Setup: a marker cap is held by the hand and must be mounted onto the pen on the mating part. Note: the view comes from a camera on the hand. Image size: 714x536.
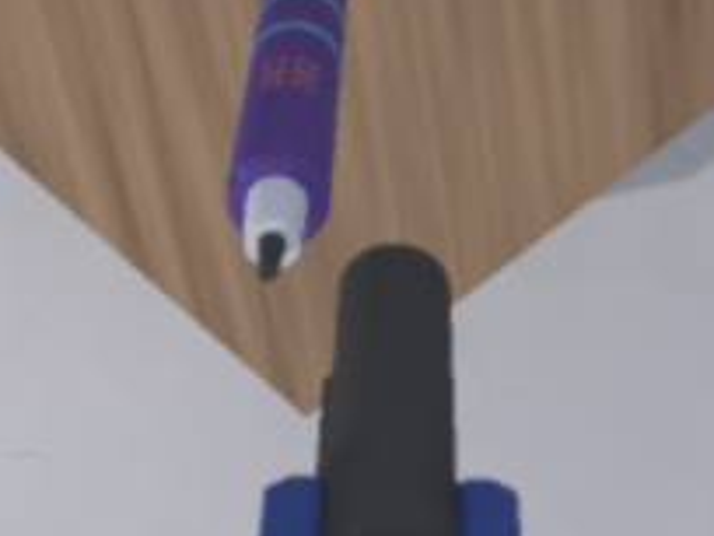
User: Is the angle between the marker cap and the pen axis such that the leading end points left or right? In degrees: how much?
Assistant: 0°
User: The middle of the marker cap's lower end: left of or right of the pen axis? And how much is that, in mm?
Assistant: 12.2 mm right
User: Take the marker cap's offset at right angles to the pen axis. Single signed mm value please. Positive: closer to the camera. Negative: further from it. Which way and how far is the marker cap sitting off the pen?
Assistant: -0.7
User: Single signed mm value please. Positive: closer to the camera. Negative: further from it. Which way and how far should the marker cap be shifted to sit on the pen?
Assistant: 0.7
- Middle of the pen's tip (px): (268, 273)
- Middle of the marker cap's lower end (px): (394, 291)
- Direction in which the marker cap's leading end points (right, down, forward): [0.00, -0.60, 0.80]
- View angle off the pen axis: 31°
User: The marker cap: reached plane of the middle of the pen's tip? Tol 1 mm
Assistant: Yes
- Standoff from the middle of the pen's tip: 0.1 mm
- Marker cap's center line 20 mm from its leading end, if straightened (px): (392, 410)
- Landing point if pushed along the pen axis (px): (394, 290)
